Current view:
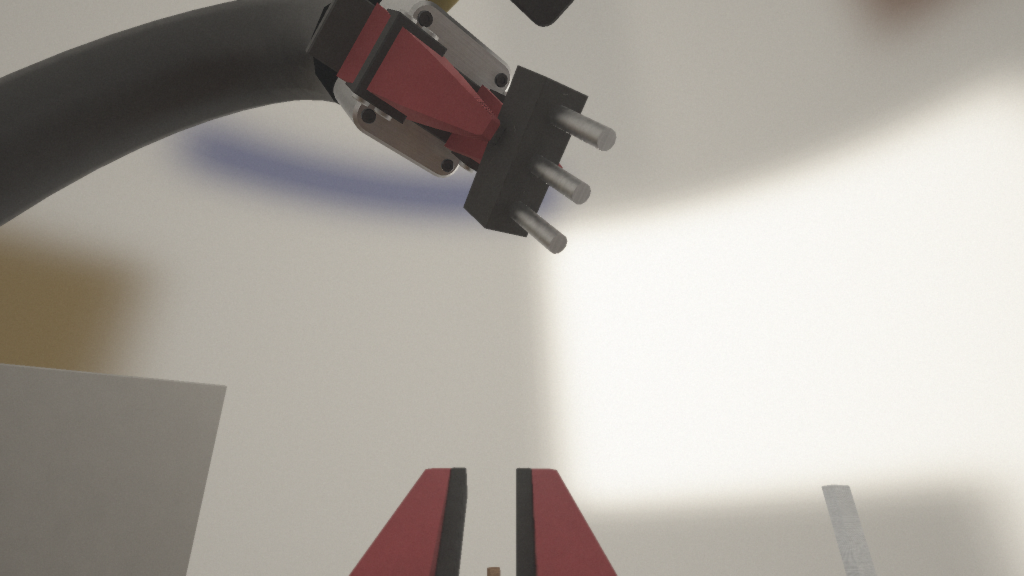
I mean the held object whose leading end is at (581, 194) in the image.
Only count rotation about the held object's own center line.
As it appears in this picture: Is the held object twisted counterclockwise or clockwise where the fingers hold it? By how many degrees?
14° counterclockwise
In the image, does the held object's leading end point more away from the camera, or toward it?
Toward
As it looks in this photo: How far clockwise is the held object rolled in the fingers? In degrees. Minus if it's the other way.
-14
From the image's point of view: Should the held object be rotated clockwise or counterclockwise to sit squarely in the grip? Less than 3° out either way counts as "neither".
Clockwise
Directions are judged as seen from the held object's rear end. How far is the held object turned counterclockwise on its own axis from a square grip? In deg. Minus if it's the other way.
-14
